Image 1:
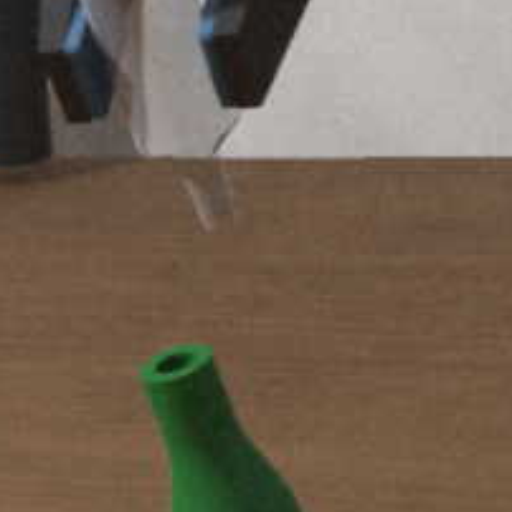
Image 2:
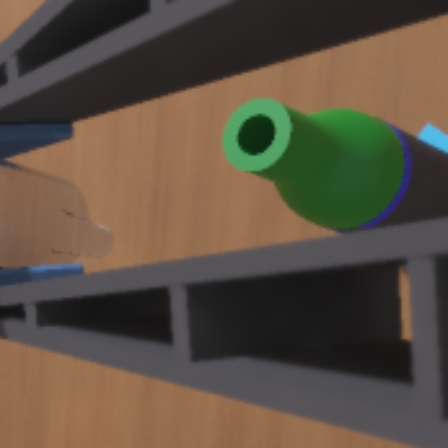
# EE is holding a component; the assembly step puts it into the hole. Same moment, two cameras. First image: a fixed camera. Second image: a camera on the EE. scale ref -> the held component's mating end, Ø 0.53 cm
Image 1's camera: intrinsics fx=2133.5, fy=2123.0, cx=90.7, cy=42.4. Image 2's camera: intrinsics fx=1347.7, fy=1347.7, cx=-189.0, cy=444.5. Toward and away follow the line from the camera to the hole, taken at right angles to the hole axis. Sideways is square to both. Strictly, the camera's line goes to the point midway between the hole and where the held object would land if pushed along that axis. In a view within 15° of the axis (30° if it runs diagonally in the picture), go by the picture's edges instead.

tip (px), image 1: [222, 221]
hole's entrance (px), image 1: [175, 362]
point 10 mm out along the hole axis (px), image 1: [149, 295]
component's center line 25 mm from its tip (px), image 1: [152, 32]
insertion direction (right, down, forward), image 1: [0.34, 0.91, 0.24]
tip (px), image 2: [100, 242]
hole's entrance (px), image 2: [256, 134]
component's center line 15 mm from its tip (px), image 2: [31, 224]
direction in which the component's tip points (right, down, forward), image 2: [0.72, 0.04, 0.70]
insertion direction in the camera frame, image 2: [0.72, 0.04, 0.70]
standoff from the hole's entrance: 21.6 mm
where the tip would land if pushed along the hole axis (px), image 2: [186, 264]
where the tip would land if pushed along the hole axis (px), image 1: [279, 377]
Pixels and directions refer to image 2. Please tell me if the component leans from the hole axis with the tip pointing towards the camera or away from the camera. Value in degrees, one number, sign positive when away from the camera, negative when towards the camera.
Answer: 0
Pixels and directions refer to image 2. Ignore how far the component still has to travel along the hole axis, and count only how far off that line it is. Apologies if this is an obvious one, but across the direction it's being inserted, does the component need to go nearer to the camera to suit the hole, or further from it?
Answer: nearer
